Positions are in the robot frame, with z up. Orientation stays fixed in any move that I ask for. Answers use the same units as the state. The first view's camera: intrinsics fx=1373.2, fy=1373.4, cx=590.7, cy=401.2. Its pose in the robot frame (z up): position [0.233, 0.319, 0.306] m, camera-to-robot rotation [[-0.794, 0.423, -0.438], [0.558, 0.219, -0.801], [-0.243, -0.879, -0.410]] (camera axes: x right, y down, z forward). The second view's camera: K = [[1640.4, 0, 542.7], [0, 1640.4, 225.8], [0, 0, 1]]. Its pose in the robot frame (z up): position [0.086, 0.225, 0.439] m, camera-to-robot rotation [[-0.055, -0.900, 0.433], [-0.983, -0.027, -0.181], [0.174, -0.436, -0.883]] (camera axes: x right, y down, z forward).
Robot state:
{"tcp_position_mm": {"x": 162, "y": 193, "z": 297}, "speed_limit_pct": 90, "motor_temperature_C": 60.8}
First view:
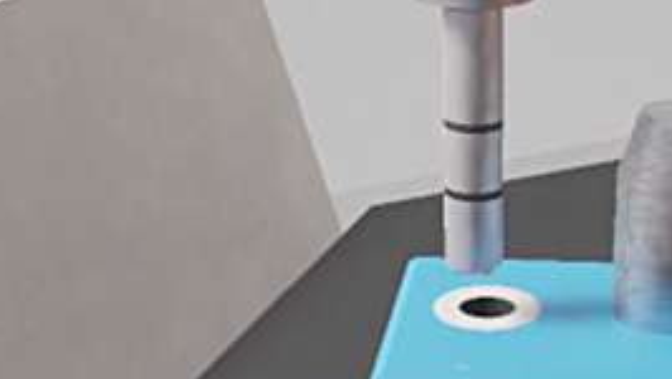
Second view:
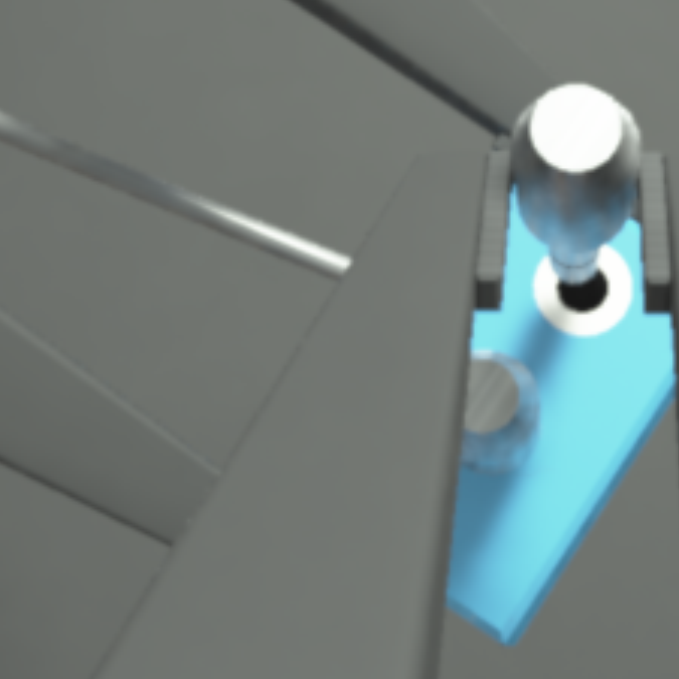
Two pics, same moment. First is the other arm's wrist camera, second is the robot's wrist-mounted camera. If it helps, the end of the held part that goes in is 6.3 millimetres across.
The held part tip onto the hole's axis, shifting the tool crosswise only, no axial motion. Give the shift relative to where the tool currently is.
{"x": -2, "y": -1, "z": 0}
